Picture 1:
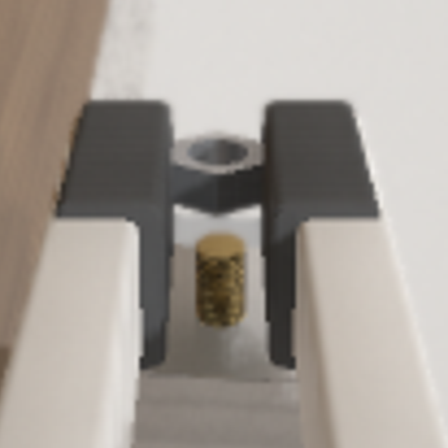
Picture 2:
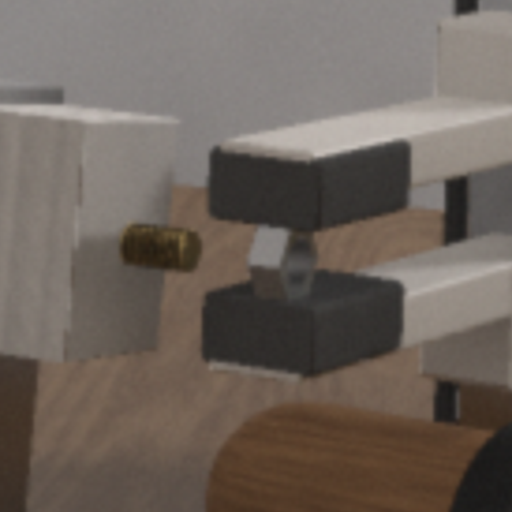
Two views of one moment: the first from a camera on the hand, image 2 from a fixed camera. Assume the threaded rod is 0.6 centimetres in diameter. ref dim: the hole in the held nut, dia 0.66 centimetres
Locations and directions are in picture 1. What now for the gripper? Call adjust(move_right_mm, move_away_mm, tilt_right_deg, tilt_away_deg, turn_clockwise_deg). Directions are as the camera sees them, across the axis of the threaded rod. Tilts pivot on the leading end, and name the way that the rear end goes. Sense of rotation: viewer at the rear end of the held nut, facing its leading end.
adjust(0.3, 4.1, -1, -3, 0)
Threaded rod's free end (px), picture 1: [220, 244]
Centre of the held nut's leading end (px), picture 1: [217, 194]
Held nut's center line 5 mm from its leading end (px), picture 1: [217, 152]
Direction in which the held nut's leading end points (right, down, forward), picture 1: [-0.01, 0.92, 0.39]
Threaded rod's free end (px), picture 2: [192, 251]
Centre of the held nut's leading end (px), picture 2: [265, 258]
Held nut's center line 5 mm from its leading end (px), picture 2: [298, 262]
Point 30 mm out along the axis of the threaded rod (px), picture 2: [397, 279]
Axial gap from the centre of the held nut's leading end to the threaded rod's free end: 8.9 mm
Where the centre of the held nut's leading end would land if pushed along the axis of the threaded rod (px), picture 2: [206, 250]
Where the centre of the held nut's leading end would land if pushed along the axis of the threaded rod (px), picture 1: [217, 264]
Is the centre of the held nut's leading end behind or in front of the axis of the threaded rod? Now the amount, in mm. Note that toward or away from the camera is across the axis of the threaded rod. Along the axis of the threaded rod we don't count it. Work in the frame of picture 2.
4.1 mm behind
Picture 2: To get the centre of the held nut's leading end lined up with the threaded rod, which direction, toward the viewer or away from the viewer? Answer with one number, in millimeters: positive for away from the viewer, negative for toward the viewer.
-4.1
